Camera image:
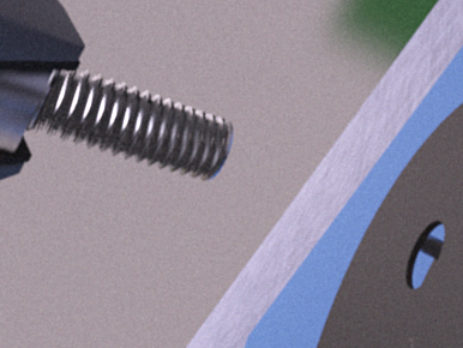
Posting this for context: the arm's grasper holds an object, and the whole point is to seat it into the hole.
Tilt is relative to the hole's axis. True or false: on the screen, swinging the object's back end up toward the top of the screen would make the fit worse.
False
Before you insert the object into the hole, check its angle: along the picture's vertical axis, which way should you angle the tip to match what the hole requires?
Down
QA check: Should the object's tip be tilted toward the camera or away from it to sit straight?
The tip should be tilted 20° toward the camera.
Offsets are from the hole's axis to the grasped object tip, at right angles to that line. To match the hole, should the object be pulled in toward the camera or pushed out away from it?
Pulled in
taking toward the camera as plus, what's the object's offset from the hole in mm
-6 mm
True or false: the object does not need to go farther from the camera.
True
